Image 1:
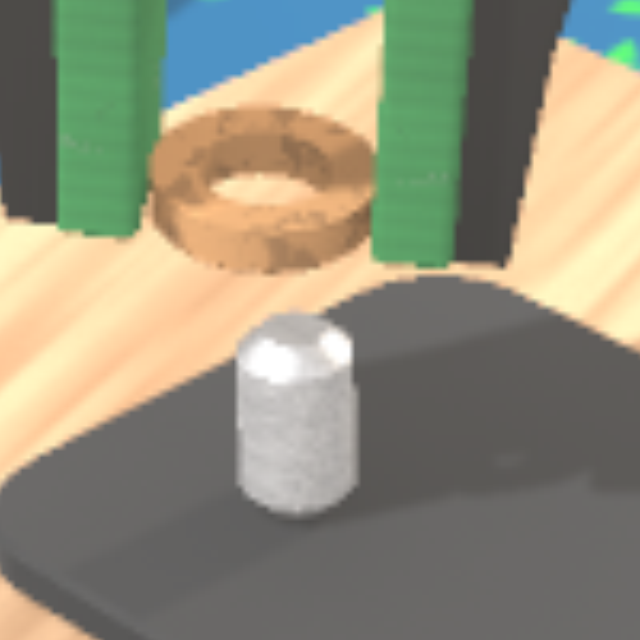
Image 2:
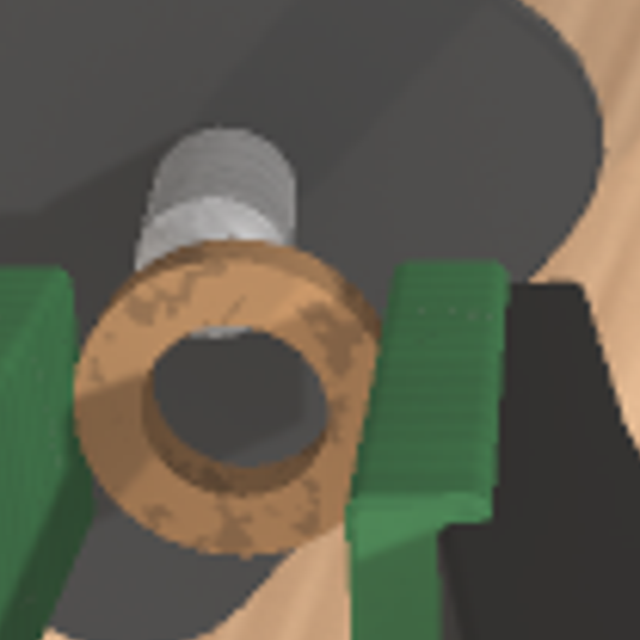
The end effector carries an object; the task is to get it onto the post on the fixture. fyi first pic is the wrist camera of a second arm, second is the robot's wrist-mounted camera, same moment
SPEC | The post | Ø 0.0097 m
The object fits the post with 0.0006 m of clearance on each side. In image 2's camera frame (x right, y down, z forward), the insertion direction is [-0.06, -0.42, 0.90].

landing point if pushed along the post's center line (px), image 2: [252, 315]
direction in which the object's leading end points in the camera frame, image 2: [0.01, -0.37, 0.93]
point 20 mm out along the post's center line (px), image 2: [185, 431]
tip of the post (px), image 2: [210, 281]
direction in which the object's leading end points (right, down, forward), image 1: [-0.04, 0.74, 0.67]
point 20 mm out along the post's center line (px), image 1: [286, 110]
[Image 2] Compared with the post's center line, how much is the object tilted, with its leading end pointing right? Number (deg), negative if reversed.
5
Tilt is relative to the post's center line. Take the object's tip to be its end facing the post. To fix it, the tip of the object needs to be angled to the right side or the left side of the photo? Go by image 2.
It needs to be angled to the left side.
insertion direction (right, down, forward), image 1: [0.02, 0.79, 0.62]
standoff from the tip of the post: 9.5 mm
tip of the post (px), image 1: [293, 329]
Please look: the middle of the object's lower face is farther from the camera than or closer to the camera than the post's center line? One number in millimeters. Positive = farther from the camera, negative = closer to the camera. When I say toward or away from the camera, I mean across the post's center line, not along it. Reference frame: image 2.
2.0
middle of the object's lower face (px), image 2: [244, 383]
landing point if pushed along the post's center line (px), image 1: [267, 312]
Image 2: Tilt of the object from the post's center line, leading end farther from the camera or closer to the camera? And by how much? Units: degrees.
farther, 3°
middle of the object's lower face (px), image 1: [263, 211]
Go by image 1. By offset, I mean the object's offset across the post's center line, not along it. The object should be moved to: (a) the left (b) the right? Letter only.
b
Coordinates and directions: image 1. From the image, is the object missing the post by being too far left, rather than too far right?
Yes
